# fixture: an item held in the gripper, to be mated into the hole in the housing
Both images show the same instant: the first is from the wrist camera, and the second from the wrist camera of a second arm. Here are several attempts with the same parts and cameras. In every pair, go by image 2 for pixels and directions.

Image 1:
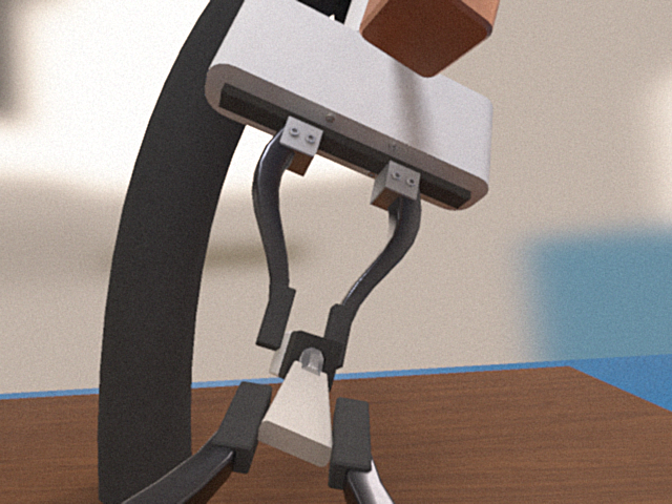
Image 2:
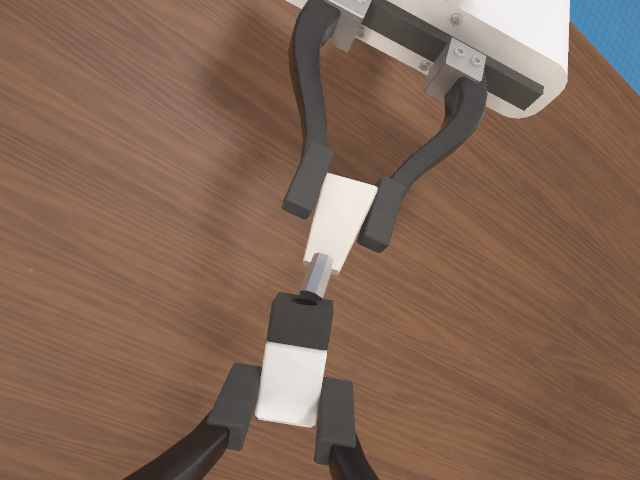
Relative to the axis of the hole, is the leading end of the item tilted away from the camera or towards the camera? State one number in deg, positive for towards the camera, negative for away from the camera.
32

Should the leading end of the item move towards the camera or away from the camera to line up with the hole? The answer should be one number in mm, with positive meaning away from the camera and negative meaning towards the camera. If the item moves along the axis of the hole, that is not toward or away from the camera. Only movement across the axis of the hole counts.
0.9

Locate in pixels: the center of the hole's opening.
(304, 301)

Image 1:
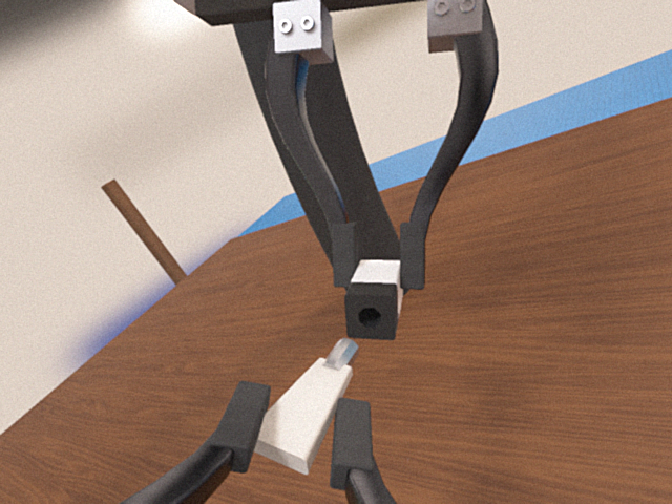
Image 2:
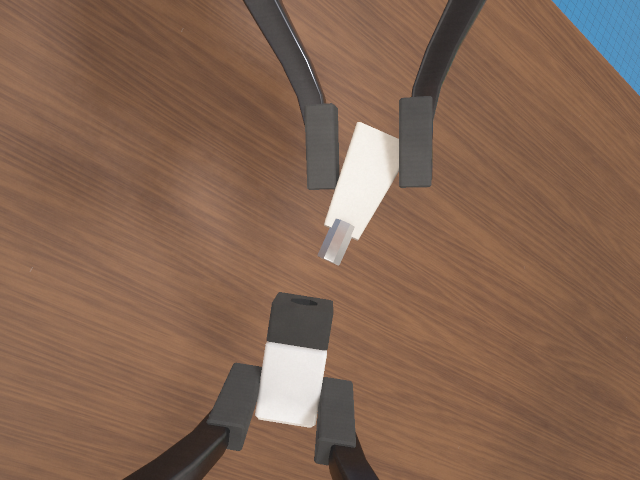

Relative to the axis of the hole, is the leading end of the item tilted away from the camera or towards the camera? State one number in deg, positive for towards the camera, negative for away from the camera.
8

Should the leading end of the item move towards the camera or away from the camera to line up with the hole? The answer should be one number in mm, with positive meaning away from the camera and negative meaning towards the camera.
-4.0

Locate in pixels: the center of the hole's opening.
(304, 301)

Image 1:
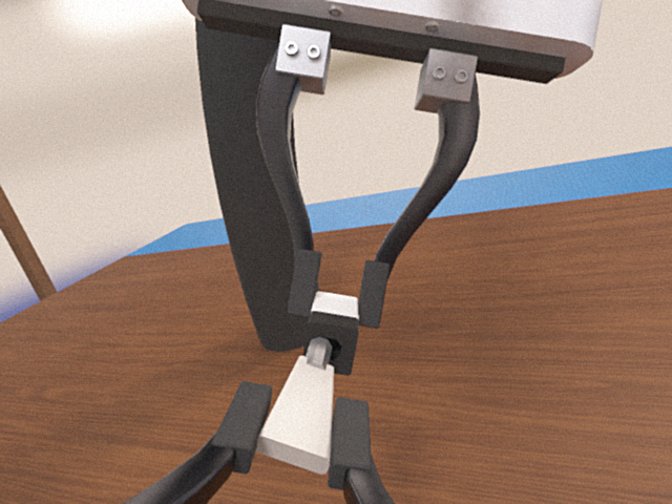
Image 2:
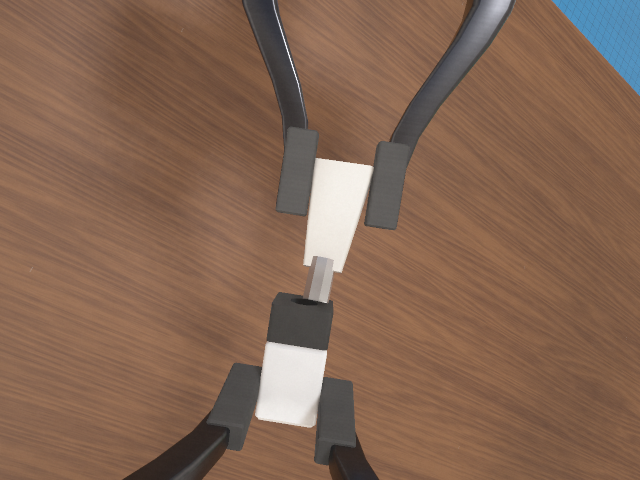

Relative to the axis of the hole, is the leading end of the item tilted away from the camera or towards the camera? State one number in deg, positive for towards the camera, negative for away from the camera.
14

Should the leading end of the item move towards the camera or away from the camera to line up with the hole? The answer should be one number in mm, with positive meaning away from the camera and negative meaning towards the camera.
1.0

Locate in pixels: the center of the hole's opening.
(304, 301)

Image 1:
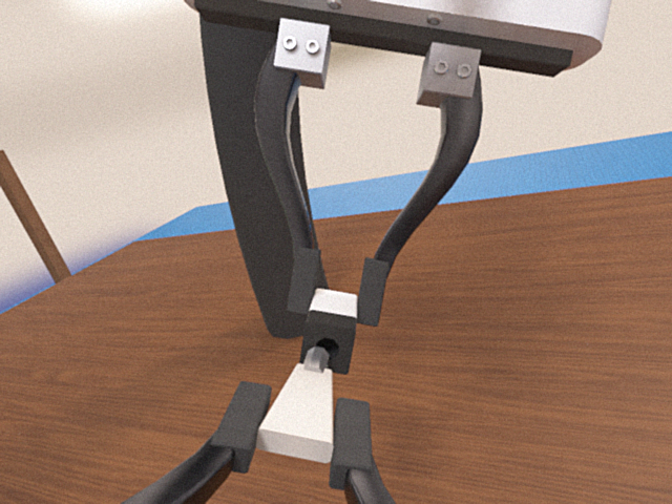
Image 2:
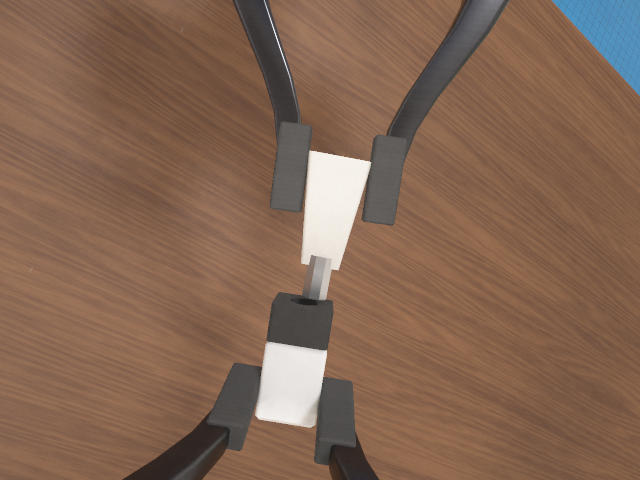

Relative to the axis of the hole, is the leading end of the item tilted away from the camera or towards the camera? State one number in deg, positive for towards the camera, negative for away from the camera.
1

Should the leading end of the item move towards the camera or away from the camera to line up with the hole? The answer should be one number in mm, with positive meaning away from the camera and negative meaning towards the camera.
-2.7

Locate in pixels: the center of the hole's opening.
(304, 301)

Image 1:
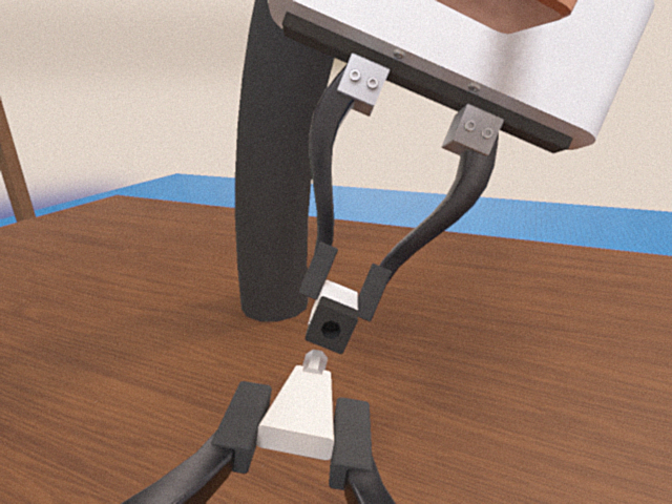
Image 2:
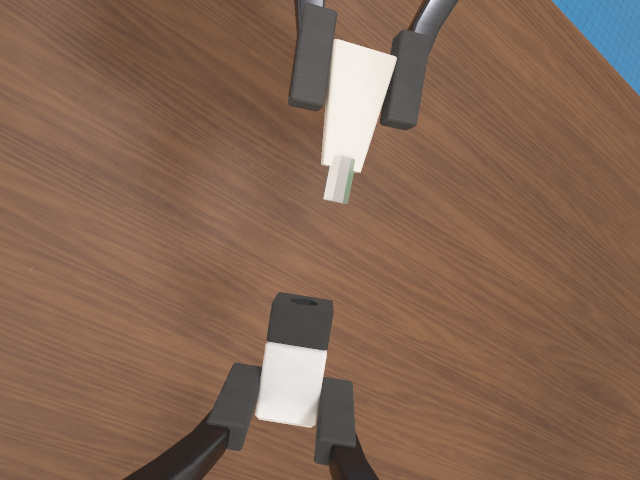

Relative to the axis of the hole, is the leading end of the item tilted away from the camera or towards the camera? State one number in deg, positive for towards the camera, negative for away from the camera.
0

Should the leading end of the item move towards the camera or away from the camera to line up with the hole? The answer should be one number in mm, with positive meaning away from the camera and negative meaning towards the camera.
1.5

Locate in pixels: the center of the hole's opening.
(304, 301)

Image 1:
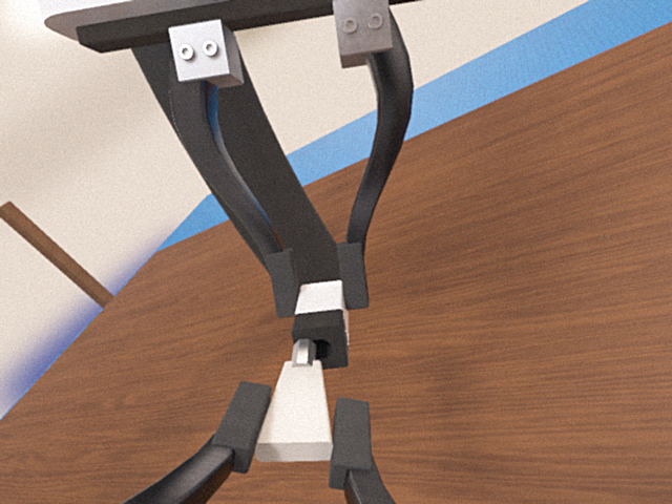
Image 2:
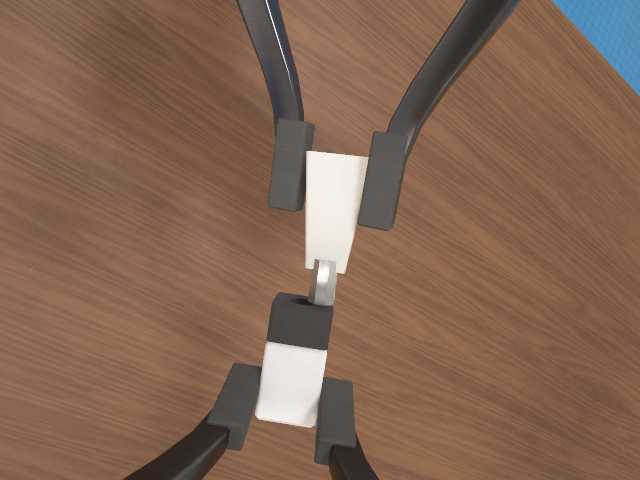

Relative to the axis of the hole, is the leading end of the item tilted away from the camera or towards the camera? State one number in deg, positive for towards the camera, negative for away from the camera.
0

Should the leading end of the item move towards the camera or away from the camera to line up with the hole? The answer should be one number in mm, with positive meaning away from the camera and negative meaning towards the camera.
1.7

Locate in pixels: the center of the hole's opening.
(304, 301)
